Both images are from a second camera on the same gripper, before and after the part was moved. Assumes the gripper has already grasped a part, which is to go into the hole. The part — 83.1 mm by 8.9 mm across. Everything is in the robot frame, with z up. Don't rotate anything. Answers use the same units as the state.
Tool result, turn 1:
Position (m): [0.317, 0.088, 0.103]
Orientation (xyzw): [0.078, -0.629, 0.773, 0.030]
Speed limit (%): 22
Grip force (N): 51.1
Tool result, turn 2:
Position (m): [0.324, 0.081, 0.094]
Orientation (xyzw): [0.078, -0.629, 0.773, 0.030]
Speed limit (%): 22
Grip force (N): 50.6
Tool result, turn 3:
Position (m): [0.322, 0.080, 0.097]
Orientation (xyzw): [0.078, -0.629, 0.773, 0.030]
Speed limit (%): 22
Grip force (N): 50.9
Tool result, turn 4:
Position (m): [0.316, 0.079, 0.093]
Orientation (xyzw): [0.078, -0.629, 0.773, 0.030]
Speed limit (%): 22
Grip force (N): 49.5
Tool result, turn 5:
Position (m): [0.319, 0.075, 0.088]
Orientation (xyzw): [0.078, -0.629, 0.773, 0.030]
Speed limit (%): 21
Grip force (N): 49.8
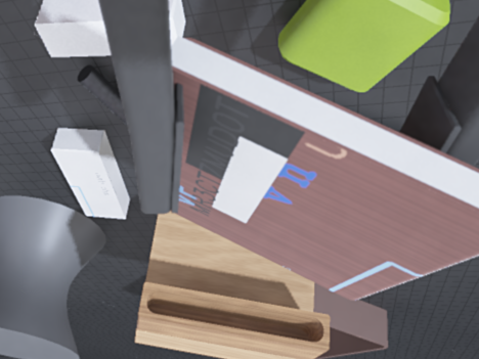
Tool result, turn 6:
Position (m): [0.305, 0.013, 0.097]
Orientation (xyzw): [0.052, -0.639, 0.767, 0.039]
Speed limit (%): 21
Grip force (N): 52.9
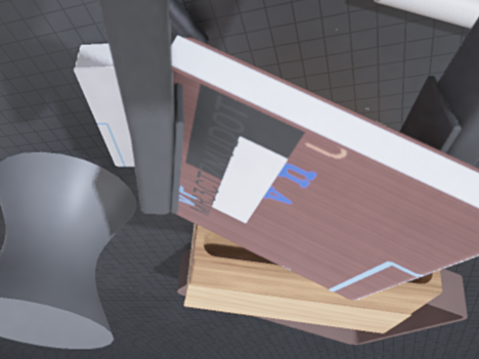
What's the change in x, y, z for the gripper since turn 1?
[-0.012, -0.075, -0.006]

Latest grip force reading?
52.9 N
